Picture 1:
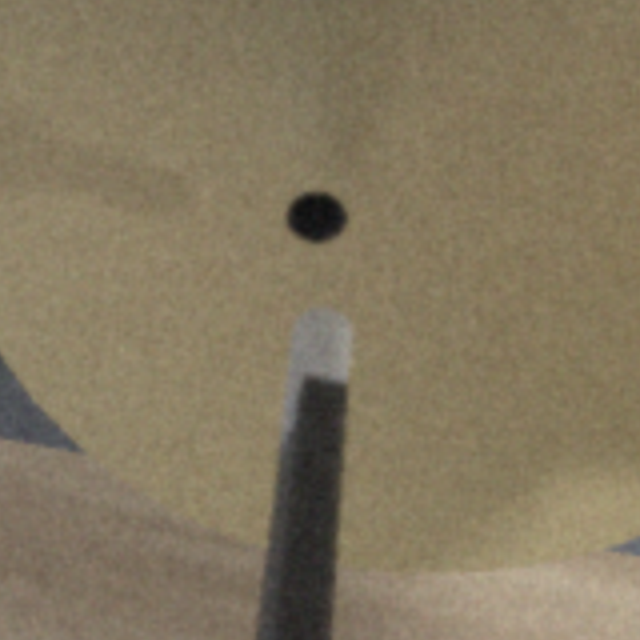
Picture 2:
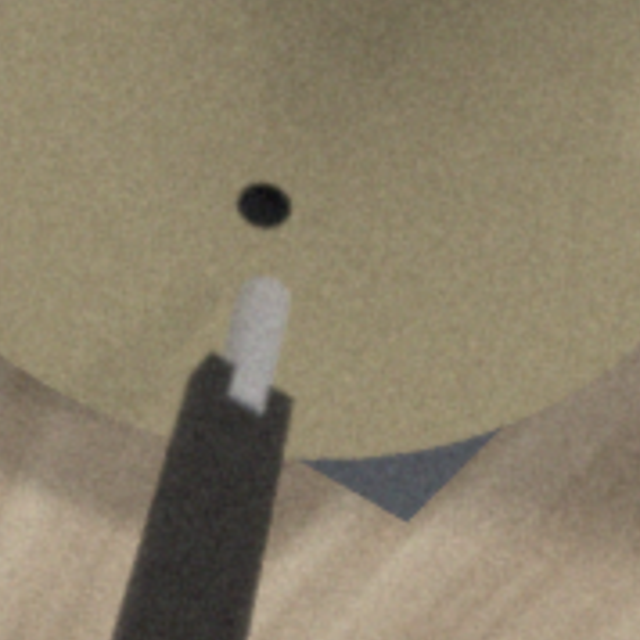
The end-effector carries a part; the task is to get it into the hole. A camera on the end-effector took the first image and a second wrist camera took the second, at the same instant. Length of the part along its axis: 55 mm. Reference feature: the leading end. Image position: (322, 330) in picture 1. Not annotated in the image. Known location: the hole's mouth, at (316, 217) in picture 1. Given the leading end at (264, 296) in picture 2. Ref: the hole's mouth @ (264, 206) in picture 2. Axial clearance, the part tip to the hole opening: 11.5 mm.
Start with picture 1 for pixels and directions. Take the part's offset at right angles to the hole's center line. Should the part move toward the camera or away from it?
toward

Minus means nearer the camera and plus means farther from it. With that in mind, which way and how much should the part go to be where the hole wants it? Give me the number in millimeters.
-1.6 mm

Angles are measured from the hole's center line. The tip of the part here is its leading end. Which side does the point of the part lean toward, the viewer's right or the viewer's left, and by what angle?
The viewer's right, 3°

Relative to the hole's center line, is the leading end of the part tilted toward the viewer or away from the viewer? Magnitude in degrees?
0°

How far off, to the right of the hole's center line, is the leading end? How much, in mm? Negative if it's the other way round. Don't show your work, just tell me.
0.5

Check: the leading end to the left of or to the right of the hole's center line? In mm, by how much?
0.5 mm right

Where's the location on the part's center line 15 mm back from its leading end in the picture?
(307, 476)

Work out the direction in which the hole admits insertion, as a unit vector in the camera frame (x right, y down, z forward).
[-0.05, -0.52, 0.85]

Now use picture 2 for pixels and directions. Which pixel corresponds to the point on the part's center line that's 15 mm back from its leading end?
(228, 441)

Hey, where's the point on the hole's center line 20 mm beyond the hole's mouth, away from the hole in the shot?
(222, 368)

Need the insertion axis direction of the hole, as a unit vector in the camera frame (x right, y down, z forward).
[0.11, -0.56, 0.82]

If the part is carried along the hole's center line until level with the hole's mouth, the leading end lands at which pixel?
(285, 208)

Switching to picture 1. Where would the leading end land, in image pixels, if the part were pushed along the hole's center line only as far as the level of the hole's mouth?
(323, 236)
